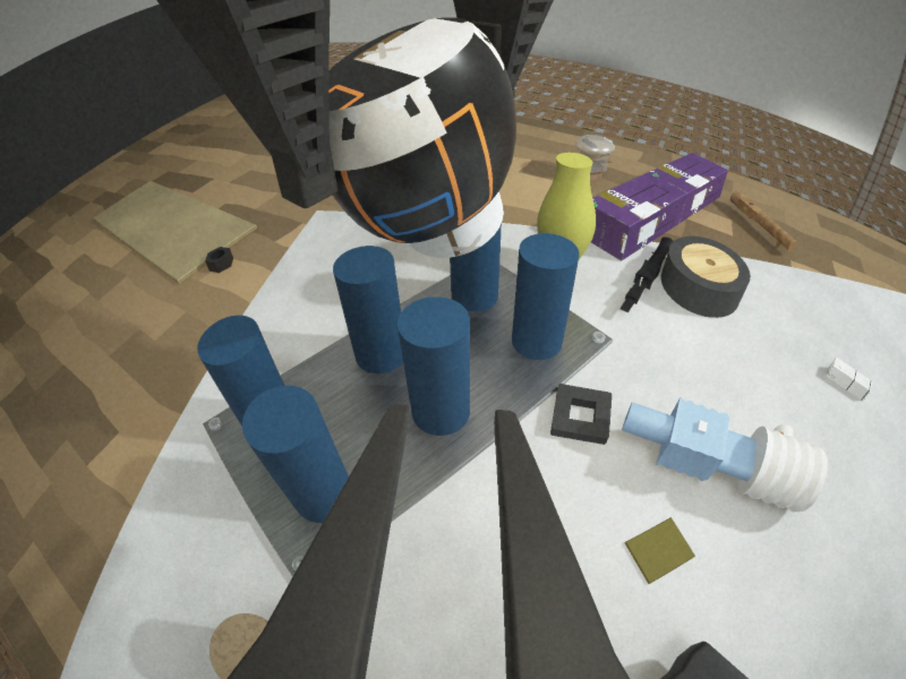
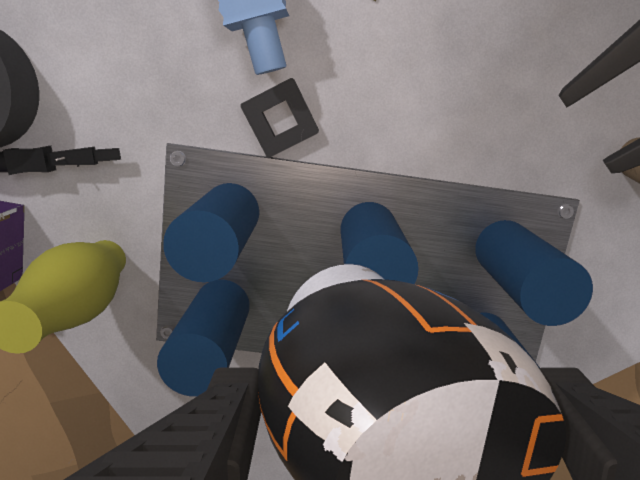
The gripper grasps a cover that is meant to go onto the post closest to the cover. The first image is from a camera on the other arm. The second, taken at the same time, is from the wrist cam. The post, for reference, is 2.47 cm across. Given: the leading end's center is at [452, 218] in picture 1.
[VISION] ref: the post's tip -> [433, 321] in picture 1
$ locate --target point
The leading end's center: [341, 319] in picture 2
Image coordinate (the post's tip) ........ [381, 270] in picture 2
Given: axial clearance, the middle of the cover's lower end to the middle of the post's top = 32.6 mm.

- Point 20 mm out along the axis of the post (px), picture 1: [430, 275]
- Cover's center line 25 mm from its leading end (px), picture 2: [378, 365]
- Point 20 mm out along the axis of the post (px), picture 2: [388, 292]
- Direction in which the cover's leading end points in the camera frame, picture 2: [-0.32, -0.26, 0.91]
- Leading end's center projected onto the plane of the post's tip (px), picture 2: [338, 277]
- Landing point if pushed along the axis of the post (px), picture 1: [455, 295]

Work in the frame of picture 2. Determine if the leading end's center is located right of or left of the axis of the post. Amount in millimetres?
Left, 14.6 mm

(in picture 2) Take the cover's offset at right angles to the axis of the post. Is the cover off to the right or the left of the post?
It's off to the left.

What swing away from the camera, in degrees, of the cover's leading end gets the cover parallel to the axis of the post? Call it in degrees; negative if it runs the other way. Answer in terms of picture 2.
5

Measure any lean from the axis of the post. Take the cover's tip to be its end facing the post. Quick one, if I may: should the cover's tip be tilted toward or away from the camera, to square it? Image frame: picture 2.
Away

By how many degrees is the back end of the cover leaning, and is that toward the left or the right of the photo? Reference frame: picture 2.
18°, toward the right.
